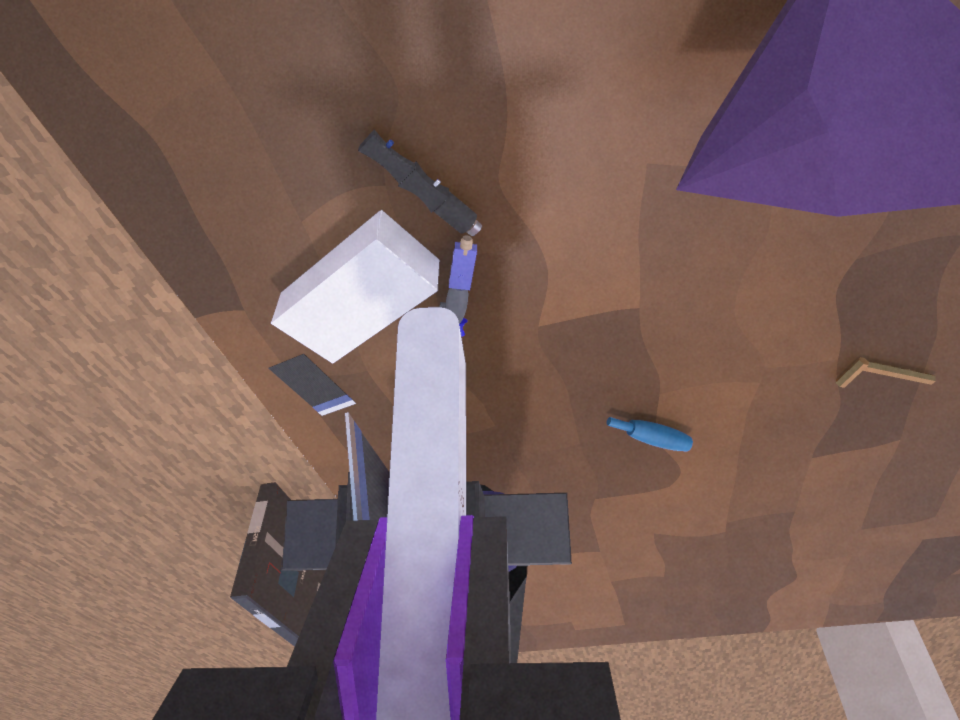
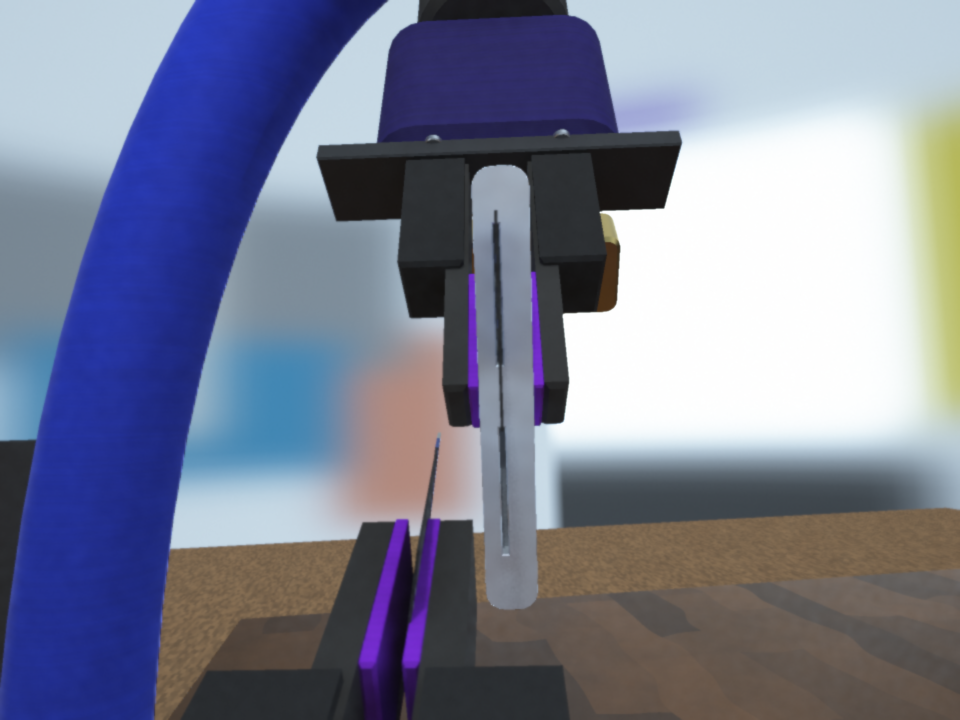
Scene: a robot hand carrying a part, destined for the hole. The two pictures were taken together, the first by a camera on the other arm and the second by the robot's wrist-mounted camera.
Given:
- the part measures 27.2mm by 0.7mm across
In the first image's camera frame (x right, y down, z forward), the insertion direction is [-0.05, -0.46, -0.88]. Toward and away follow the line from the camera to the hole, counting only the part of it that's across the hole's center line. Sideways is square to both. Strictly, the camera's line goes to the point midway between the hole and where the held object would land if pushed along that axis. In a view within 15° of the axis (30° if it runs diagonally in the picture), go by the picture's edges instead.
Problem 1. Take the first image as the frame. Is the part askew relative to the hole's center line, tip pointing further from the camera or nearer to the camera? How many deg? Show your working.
Tip at (352, 477)
30 mm back along its center line: (387, 517)
If it were straight, that would be at (382, 516)
The difference has a component of 2.9 px nearer to the camera
At about 4.17 px/mm, that's 2.9 / 4.17 = 0.7 mm
Its tail end leans asin(0.7 / 30) = 1° that way, so its tip points further from the camera
Answer: further, 1°

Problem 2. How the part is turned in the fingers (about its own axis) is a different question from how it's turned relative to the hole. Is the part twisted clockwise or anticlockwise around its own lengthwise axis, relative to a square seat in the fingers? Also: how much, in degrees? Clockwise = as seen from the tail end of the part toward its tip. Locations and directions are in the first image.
clockwise, 9°

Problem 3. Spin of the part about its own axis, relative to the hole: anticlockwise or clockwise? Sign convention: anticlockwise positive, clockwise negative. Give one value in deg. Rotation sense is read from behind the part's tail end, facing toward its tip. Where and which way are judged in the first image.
-9

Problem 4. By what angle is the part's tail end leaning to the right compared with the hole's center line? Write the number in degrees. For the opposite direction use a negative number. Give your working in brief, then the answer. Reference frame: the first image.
Tip at (352, 477)
30 mm back along its center line: (387, 517)
If it were straight, that would be at (382, 516)
The difference has a component of 4.0 px to the right
At about 4.47 px/mm, that's 4.0 / 4.47 = 0.9 mm
Its tail end leans asin(0.9 / 30) = 2° that way, so its tip points to the left
Answer: +2
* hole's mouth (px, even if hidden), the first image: (430, 474)
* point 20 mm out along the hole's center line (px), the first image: (442, 502)
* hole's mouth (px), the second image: (503, 492)
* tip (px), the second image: (431, 495)
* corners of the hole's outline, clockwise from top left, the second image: (498, 428), (505, 427), (508, 554), (502, 554)
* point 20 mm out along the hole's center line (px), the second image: (505, 535)
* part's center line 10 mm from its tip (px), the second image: (428, 514)
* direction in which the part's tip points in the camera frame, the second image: [-0.01, -0.17, 0.99]
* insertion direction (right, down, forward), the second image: [0.03, -0.17, 0.98]
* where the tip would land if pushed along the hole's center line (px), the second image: (432, 494)
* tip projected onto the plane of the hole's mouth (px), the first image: (351, 476)

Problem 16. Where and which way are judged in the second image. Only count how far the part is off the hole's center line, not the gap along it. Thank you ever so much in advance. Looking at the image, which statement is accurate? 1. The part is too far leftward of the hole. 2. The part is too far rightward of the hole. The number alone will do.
1

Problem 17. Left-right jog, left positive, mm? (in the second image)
-14.8 mm
